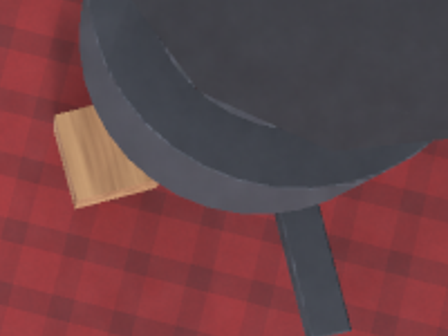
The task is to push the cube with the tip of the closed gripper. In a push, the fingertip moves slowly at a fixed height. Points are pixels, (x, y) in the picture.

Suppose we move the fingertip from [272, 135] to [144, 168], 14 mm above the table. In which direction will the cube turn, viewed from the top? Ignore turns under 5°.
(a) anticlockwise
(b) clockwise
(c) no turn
b
